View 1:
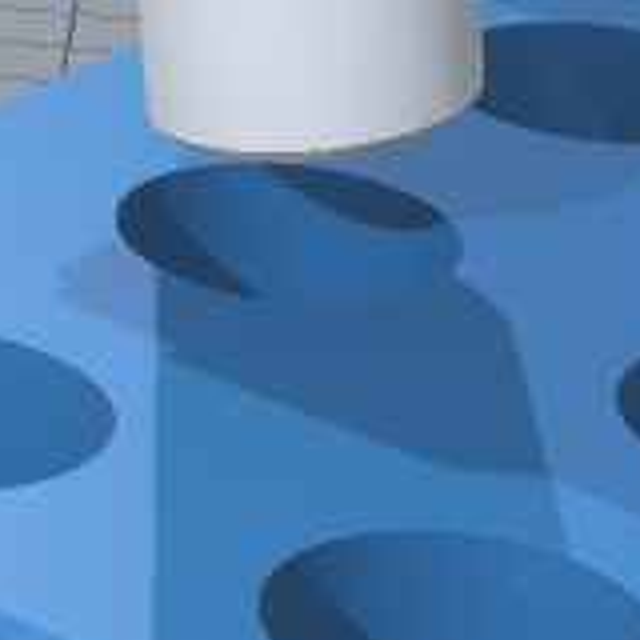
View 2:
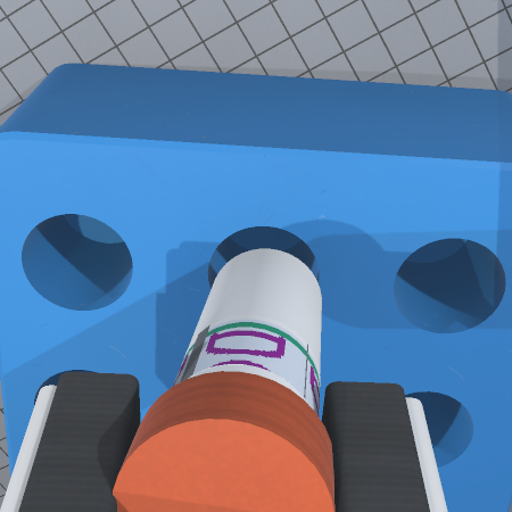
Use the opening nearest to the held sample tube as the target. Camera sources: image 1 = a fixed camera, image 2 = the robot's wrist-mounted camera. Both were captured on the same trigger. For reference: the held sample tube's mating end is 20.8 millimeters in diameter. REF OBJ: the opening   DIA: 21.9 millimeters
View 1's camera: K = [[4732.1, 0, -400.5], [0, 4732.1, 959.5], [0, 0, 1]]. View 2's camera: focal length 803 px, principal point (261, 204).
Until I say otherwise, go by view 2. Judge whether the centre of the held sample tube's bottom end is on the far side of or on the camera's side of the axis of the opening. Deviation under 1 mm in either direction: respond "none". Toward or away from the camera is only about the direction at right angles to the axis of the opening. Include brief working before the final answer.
View 2: tip at (266, 299), opening at (263, 275)
View 1: tip at (315, 108), opening at (288, 231)
Let g be the gap along the axis, d the offset away from view 2's camera, and s the offset to the right in view 2
s ≈ 0.8 mm
In view 2 it looks 4.4 mm out along the axis: 0.51 g + 0.86 d = 4.4
In view 1 it looks 7.6 mm out along the axis: 0.92 g - 0.2 d + 0.34 s = 7.6
Solving: g = 8.0 mm, d = 0.3 mm
Final answer: none

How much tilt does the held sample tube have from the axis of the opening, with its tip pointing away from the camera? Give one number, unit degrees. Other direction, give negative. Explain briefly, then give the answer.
Tip at (266, 299)
50 mm back along its center line: (236, 446)
If it were straight, that would be at (258, 504)
The difference has a component of 51.8 px towards the camera
At about 5.81 px/mm, that's 51.8 / 5.81 = 8.9 mm
Its tail end leans asin(8.9 / 50) = 10° that way, so its tip points away from the camera
Final answer: +10

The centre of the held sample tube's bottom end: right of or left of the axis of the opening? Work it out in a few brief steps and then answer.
Tip at (266, 299), opening at (263, 275)
Gap along the axis ≈ 8.1 mm
Pushed straight in, it lands at (267, 277)
Its miss has a component of 4.1 px right
Scale that way ≈ 5.08 px/mm
Offset = 4.1 / 5.08 = 0.8 mm
Final answer: right

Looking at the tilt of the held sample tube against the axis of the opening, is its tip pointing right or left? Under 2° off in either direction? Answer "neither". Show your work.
Tip at (266, 299)
50 mm back along its center line: (236, 446)
If it were straight, that would be at (258, 504)
The difference has a component of 24.2 px left
At about 7.7 px/mm, that's 24.2 / 7.7 = 3.1 mm
Its tail end leans asin(3.1 / 50) = 4° that way, so its tip points right
Final answer: right
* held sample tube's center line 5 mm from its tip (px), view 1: (310, 31)
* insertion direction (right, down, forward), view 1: [-0.04, 0.84, 0.54]
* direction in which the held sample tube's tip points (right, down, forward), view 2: [0.08, -0.26, 0.96]
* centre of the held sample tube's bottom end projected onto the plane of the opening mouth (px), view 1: (300, 229)

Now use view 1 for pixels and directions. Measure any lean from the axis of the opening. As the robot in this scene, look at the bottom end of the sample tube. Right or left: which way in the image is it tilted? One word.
right

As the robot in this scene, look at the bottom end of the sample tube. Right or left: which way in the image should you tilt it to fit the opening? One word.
left
